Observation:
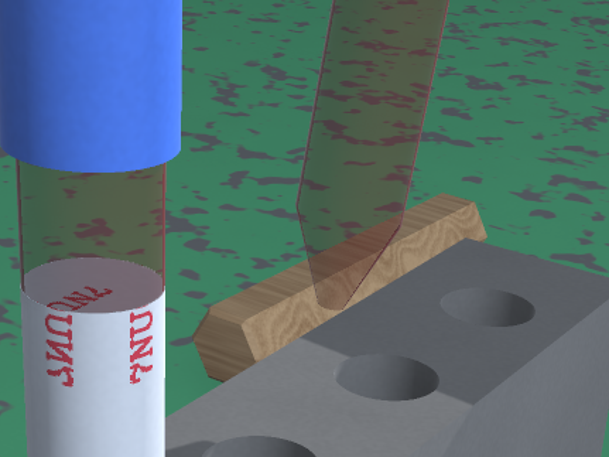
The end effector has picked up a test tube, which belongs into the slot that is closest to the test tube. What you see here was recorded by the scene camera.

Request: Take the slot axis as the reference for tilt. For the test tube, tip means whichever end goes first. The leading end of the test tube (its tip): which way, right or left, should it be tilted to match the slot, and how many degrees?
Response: Right, 7°

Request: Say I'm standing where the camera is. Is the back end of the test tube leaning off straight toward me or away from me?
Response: Away

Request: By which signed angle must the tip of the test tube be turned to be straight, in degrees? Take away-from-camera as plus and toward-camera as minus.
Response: +4°

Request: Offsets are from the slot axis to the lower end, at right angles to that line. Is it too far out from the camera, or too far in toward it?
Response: Too far in toward the camera, 6 mm.

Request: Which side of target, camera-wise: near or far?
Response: Near.

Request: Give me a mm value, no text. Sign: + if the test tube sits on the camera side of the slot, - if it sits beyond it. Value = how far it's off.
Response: 6

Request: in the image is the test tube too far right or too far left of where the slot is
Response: too far left
